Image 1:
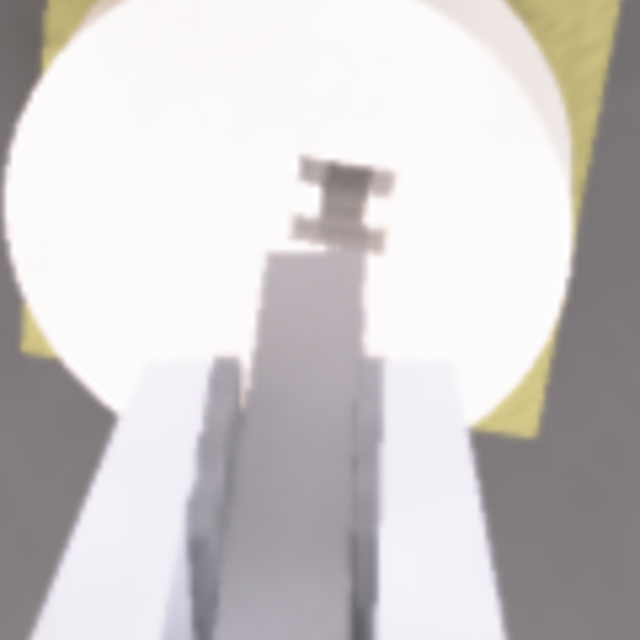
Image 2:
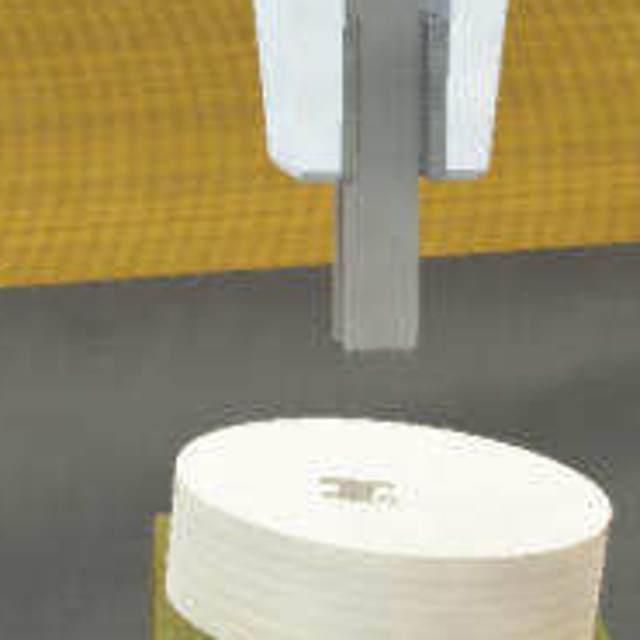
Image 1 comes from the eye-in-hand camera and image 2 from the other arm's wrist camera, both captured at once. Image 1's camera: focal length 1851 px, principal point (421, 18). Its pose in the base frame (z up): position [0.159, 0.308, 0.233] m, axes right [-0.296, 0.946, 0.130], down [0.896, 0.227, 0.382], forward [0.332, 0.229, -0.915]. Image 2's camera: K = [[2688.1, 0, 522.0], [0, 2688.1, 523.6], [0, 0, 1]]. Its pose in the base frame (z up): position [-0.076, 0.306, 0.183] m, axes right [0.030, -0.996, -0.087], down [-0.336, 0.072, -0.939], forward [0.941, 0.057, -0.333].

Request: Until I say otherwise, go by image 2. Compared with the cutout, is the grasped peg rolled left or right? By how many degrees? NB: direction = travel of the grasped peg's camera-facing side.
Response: 8° right

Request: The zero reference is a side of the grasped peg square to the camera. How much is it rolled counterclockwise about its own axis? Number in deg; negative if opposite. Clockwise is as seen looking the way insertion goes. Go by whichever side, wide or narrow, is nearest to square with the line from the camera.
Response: 13

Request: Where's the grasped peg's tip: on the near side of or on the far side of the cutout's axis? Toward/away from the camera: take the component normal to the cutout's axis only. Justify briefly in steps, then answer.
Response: Image 2: tip at (374, 346), cutout at (357, 489)
Image 1: tip at (317, 288), cutout at (341, 206)
Let g be the gap along the axis, d the offset away from image 2's camera, and s the offset to the right in image 2
s ≈ 0.1 mm
In image 2 it looks 17.3 mm out along the axis: 0.95 g + 0.3 d = 17.3
In image 1 it looks 7.1 mm out along the axis: 0.46 g + 0.89 d = 7.1
Solving: g = 18.8 mm, d = -1.7 mm
So: near side

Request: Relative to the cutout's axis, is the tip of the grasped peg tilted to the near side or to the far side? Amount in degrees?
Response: 5° to the near side

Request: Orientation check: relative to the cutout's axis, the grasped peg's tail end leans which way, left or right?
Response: left

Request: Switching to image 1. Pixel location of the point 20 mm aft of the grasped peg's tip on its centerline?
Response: (304, 443)

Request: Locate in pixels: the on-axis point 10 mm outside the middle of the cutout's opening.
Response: (327, 257)

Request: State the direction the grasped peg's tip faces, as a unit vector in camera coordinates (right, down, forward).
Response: [0.00, -0.45, 0.89]

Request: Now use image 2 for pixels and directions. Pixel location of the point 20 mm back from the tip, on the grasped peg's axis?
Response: (375, 179)

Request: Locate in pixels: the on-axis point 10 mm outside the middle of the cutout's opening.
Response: (366, 411)

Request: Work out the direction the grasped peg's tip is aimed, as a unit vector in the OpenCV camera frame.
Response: [-0.02, 0.97, 0.23]

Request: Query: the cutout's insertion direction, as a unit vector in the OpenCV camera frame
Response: [-0.13, 0.94, 0.30]

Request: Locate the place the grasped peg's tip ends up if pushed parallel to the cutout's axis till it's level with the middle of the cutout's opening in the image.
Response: (358, 493)

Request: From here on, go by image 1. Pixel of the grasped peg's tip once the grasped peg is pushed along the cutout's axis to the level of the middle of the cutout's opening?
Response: (344, 190)
